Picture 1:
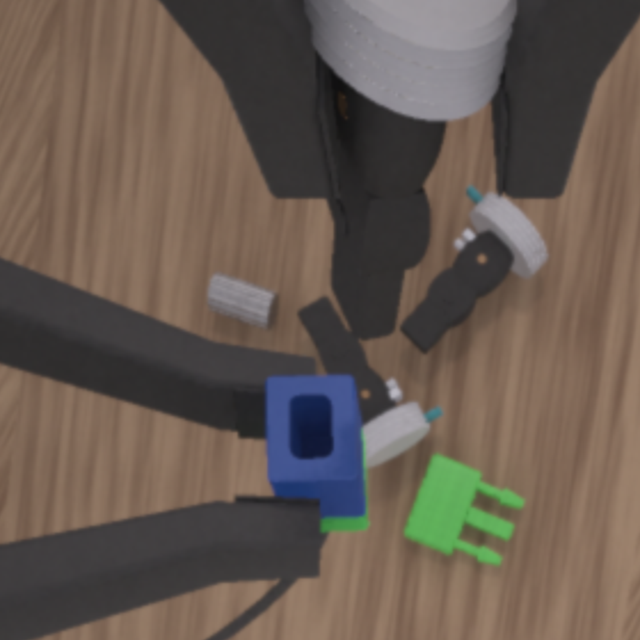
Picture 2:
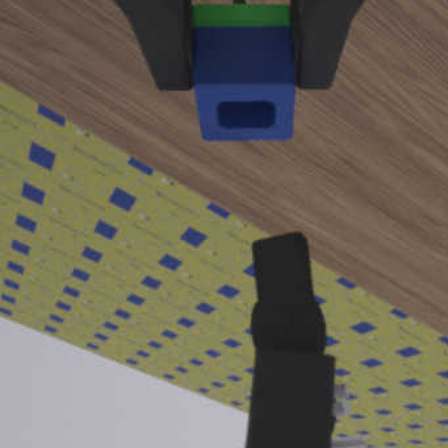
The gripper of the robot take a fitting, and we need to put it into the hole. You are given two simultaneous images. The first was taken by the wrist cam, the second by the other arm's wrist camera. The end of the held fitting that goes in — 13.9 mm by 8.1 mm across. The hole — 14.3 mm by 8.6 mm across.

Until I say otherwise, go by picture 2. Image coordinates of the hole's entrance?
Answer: (246, 115)
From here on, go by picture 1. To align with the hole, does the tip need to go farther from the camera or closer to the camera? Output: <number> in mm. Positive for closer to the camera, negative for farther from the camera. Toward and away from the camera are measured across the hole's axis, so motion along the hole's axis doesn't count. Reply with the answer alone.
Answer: 4.9
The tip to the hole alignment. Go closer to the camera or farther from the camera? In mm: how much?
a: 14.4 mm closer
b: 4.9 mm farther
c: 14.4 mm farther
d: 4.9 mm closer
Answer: d
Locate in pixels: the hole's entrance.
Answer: (310, 426)
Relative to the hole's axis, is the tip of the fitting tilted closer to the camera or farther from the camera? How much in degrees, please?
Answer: Closer, 1.9 deg
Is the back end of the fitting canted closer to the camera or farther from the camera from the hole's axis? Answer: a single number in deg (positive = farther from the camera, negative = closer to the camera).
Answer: 1.9
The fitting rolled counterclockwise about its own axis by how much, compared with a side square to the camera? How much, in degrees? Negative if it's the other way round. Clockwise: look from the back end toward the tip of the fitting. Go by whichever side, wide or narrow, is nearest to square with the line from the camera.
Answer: 27.6
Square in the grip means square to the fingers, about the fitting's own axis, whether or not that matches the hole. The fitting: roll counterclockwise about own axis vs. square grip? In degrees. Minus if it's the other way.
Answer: 20.2
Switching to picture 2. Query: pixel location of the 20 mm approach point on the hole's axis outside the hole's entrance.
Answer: (249, 187)
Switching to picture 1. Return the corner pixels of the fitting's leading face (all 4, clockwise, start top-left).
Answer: (327, 280), (368, 273), (397, 334), (355, 342)
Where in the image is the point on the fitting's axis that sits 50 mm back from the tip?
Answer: (396, 31)
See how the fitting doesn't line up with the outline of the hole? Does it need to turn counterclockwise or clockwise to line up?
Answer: clockwise
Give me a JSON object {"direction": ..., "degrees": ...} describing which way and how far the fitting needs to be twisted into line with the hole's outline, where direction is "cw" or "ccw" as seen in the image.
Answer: {"direction": "cw", "degrees": 19.9}
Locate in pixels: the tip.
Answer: (362, 307)
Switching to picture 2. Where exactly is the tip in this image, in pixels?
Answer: (279, 240)
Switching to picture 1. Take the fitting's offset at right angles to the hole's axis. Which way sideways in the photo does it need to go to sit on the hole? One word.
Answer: left
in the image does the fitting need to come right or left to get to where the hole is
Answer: left
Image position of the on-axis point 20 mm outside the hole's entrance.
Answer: (293, 365)
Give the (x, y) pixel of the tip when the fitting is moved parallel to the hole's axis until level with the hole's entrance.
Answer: (375, 393)
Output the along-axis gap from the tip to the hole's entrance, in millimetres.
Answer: 26.0 mm
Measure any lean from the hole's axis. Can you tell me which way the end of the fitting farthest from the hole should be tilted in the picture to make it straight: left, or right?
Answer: Left
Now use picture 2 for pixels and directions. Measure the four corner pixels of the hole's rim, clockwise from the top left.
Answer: (215, 101), (276, 100), (275, 128), (218, 129)
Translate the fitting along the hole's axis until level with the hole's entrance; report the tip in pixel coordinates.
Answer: (274, 153)
